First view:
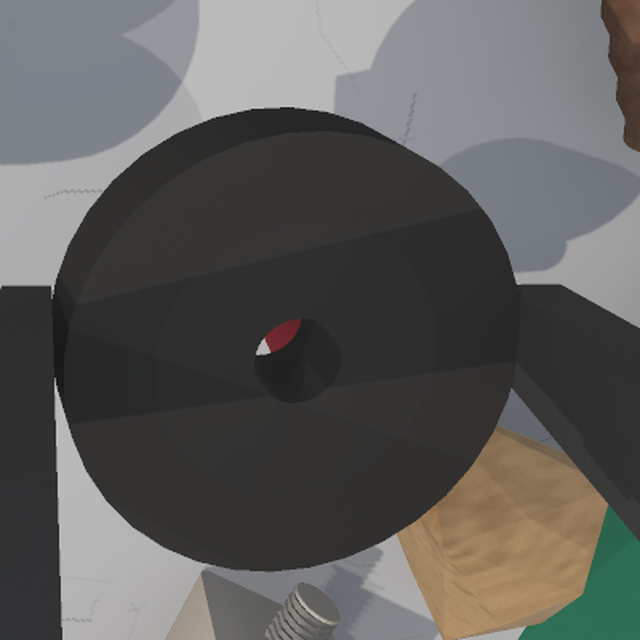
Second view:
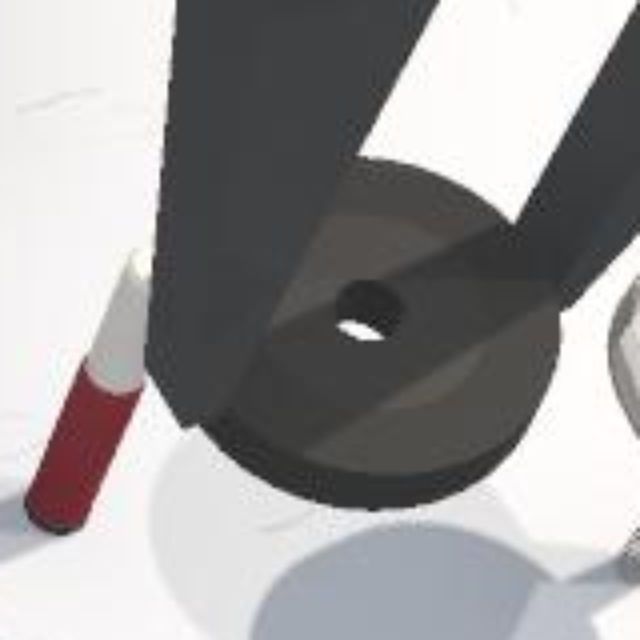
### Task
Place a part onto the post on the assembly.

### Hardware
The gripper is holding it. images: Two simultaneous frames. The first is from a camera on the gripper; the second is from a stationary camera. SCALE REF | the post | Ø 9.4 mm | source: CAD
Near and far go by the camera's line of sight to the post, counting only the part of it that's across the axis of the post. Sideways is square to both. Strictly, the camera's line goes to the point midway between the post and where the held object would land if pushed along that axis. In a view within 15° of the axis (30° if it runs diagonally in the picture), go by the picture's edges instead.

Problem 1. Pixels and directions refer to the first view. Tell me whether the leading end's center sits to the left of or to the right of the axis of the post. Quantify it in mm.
Left, 3.2 mm
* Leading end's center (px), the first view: [262, 316]
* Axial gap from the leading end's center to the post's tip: 5.0 mm

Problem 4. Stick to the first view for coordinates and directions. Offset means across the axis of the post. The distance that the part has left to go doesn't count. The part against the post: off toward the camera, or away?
toward the camera

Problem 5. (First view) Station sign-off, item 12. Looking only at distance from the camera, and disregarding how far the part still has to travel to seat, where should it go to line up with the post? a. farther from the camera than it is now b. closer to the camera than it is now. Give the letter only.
a
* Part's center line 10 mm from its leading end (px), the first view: [293, 355]
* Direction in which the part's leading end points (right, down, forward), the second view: [0.04, 0.49, 0.87]
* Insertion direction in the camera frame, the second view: [-0.08, 0.54, 0.84]
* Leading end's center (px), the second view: [352, 352]
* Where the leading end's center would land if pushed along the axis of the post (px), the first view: [254, 298]
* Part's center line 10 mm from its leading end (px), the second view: [366, 314]
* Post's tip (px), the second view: [158, 266]

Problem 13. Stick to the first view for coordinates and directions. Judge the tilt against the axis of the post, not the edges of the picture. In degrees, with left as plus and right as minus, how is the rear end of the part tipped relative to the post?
-7°

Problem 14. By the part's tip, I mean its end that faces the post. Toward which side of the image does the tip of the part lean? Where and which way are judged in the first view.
Left
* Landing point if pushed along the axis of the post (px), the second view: [341, 371]
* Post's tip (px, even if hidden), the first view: [373, 479]
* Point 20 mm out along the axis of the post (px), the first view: [431, 588]

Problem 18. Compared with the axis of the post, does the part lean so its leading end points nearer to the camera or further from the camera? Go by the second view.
Further

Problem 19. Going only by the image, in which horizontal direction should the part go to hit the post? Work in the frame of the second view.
Leftward

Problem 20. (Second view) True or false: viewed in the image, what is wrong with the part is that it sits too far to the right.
True
